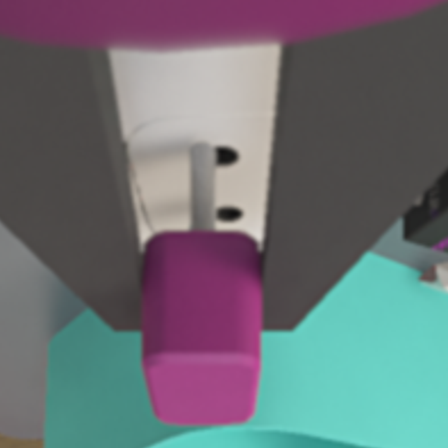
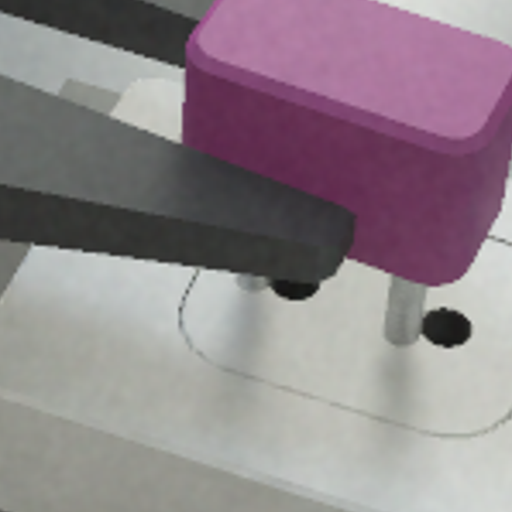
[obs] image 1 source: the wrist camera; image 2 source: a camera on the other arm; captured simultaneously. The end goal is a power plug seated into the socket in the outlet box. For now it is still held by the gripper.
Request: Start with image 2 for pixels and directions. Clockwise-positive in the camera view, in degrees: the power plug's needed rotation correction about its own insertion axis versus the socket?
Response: -4°
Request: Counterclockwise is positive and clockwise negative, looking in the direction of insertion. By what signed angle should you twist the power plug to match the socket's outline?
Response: +4°
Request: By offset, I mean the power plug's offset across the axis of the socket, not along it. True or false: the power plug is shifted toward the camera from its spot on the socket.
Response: True
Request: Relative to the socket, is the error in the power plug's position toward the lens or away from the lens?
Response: Toward the lens
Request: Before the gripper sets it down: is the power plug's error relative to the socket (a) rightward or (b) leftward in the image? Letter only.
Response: b
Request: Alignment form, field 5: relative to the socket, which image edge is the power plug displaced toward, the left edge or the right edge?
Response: Left edge
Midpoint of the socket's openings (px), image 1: (225, 187)
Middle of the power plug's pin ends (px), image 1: (203, 180)
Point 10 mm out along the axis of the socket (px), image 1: (225, 236)
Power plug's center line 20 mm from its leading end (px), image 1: (203, 282)
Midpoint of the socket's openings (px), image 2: (369, 304)
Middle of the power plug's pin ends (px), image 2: (326, 308)
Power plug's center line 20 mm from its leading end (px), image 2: (340, 190)
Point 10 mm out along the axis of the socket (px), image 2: (377, 246)
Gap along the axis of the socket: 1.1 mm
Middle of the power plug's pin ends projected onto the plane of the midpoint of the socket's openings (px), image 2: (325, 314)
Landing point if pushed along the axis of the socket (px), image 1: (203, 174)
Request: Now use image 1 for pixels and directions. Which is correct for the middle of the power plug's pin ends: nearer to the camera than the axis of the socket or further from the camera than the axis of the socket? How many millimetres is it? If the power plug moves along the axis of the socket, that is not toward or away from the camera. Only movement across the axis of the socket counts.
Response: 4.0 mm nearer
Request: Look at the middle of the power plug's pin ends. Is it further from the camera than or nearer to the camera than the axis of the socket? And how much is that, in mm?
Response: 4.0 mm nearer
